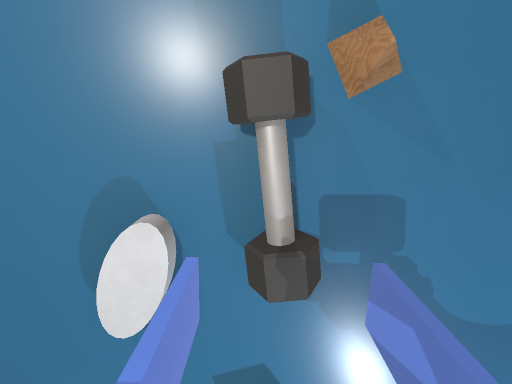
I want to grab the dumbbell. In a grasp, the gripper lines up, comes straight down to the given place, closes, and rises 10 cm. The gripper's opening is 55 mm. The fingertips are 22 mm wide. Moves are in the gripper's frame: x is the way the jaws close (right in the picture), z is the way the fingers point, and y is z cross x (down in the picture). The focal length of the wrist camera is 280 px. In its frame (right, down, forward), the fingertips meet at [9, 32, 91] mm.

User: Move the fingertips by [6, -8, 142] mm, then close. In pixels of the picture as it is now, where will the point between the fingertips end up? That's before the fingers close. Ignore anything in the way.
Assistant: [275, 183]

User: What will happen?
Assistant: It slips out of the fingers as they lift.
